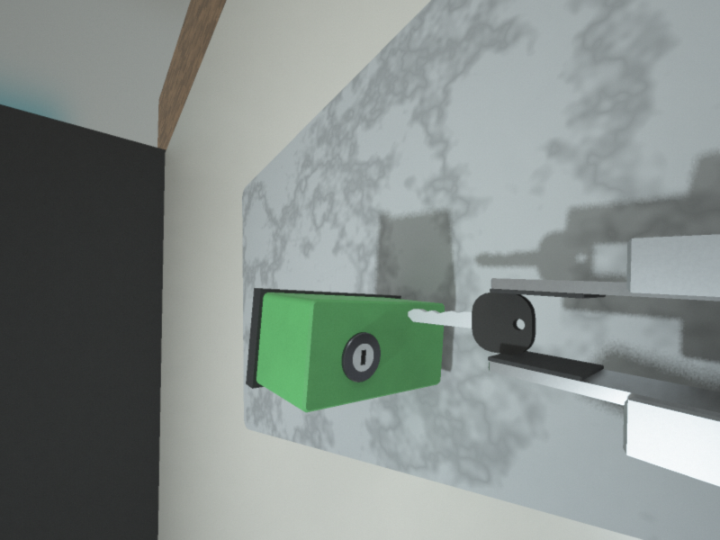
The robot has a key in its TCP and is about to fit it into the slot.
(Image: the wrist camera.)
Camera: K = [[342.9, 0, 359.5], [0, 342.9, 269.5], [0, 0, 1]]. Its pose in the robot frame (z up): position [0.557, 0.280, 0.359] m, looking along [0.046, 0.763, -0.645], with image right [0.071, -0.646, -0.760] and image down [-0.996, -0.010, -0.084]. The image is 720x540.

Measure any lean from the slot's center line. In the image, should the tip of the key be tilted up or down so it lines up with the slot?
up

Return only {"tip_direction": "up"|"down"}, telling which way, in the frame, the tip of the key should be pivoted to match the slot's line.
{"tip_direction": "up"}

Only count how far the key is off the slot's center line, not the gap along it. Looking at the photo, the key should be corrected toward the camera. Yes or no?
Yes

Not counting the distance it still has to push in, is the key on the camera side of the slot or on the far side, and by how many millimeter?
On the far side, 11.2 mm.

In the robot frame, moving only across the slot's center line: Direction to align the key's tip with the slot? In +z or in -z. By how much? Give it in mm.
+z, 15.3 mm

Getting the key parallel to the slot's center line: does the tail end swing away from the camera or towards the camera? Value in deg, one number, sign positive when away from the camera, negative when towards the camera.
-3

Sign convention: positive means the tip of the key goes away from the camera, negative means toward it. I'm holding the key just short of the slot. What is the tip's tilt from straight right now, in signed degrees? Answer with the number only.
-3

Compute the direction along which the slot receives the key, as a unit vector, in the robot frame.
[0.00, 1.00, 0.00]

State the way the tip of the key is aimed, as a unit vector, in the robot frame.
[-0.03, 1.00, 0.06]

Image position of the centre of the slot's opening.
(363, 357)

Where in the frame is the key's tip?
(409, 313)

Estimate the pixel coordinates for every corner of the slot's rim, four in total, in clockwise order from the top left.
(361, 350), (366, 349), (365, 364), (360, 365)

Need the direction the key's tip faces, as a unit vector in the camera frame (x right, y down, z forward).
[-0.69, 0.02, 0.72]

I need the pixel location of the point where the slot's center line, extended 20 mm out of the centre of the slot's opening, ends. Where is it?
(396, 367)

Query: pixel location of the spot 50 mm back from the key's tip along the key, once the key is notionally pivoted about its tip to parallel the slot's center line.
(521, 329)

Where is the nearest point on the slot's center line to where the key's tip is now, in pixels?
(382, 363)

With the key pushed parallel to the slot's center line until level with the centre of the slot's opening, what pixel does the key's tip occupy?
(390, 311)
